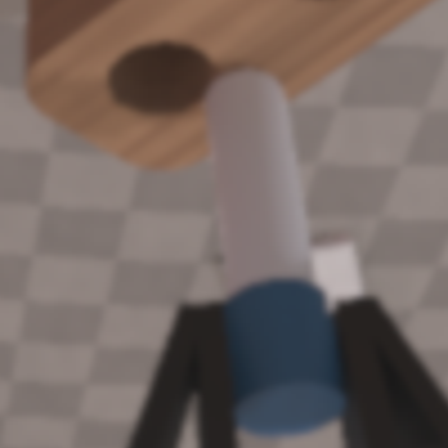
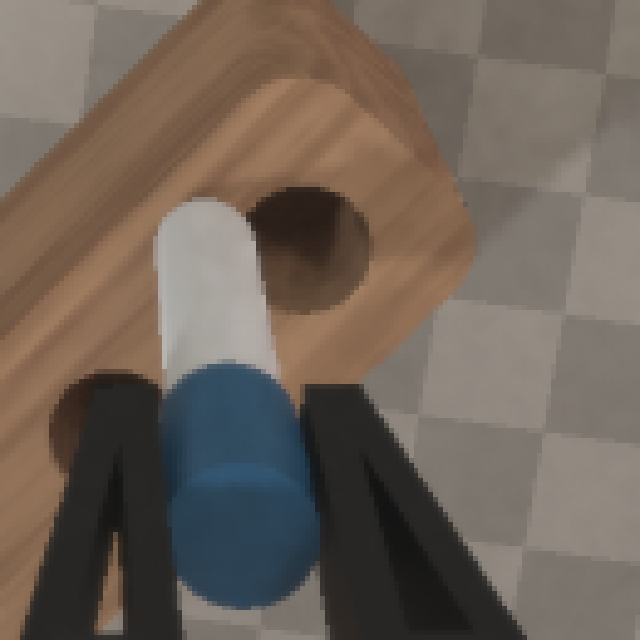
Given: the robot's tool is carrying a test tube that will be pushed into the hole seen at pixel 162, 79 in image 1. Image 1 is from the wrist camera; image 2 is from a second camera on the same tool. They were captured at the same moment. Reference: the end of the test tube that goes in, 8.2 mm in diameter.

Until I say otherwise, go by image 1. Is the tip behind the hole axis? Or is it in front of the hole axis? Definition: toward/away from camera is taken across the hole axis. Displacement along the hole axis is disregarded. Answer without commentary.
behind

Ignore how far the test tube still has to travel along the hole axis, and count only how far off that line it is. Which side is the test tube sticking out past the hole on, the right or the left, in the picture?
right

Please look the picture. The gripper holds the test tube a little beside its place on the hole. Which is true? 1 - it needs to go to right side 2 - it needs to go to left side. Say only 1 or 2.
2
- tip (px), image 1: (243, 94)
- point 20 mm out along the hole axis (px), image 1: (173, 237)
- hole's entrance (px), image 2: (304, 251)
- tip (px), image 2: (204, 241)
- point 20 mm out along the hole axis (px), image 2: (340, 389)
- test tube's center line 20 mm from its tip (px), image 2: (221, 378)
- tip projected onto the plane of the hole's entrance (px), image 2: (203, 234)
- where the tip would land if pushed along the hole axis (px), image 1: (242, 85)

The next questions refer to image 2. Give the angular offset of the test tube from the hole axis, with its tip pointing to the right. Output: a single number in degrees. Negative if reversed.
1
